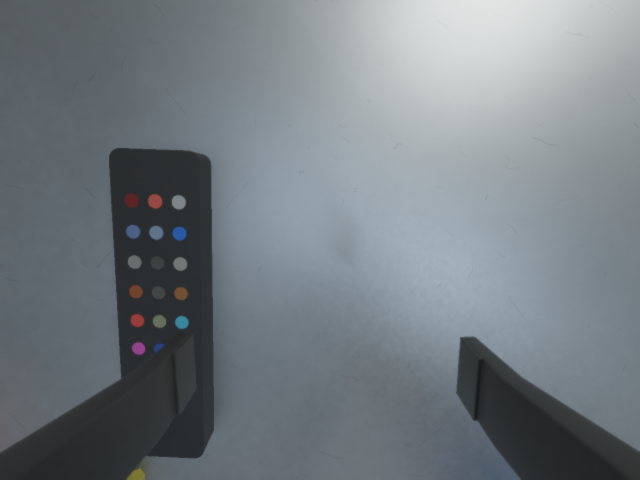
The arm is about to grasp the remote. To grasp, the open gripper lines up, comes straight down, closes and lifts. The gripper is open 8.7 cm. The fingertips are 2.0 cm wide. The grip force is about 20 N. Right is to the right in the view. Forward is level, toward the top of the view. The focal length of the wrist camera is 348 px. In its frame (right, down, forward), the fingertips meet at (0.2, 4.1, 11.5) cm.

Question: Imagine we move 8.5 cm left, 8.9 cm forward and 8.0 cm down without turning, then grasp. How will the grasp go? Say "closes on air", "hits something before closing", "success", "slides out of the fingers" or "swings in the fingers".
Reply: closes on air

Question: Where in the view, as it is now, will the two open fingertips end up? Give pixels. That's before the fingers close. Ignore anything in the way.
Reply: (80, 124) and (246, 124)

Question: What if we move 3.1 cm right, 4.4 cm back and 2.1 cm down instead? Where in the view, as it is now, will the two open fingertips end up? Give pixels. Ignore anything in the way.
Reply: (295, 435) and (509, 439)

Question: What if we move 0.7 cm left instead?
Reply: (174, 361) and (436, 364)
